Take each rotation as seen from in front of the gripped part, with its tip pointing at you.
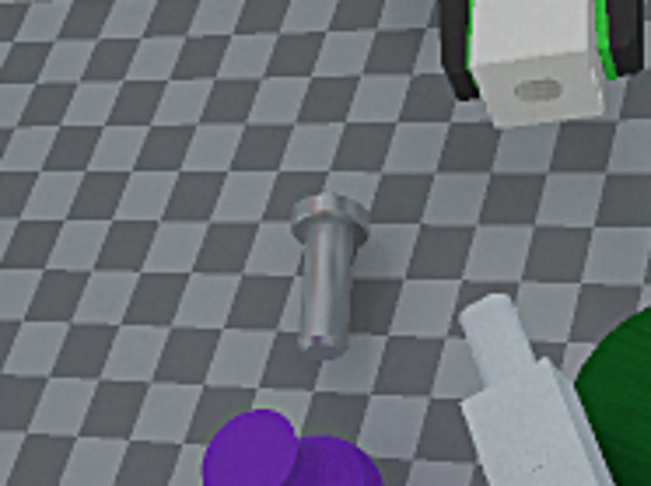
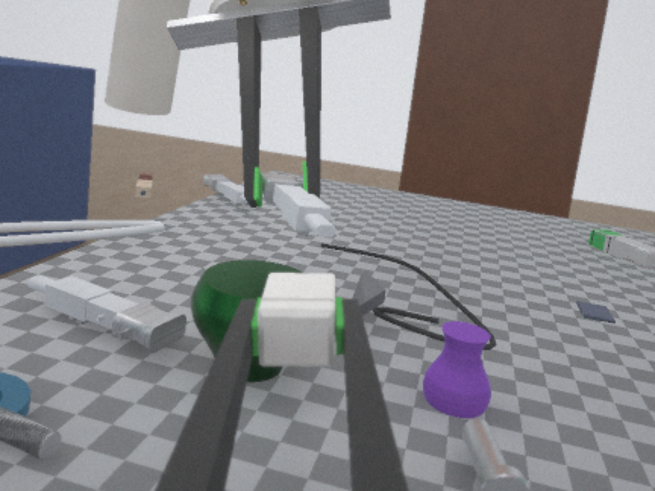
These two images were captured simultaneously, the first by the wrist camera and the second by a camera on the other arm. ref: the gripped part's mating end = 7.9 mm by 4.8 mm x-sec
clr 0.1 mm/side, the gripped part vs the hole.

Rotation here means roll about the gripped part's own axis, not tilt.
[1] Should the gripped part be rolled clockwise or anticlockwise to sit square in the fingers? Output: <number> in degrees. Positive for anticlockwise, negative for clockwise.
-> 18
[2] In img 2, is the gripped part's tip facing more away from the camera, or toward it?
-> toward
